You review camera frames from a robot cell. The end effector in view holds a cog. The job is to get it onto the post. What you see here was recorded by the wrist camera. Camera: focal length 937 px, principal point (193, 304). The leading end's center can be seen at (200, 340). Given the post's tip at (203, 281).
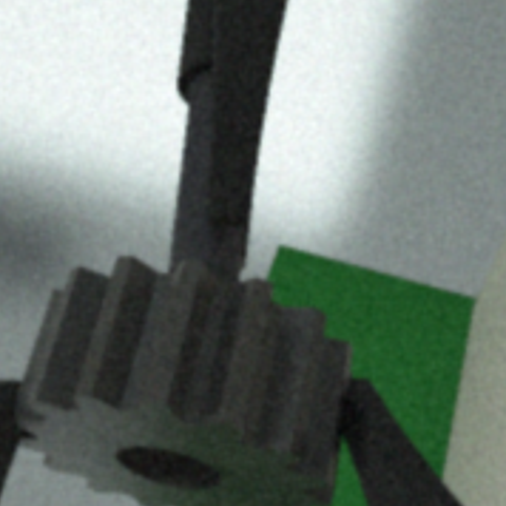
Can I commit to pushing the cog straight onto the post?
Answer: Not yet. Tilt the cog's tail end 7.5° right, pivoting on its leading end. Move the cog 26.9 mm away from the camera. Then push it straight on.
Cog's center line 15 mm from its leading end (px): (176, 437)
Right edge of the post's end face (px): (239, 285)
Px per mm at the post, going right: 5.5
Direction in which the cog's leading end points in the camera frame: [0.22, -0.86, 0.47]
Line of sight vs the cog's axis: 64.3°
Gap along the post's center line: 25.0 mm
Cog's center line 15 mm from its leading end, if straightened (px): (190, 439)
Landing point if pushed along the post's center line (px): (214, 197)
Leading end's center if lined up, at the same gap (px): (190, 410)
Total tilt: 7.5°
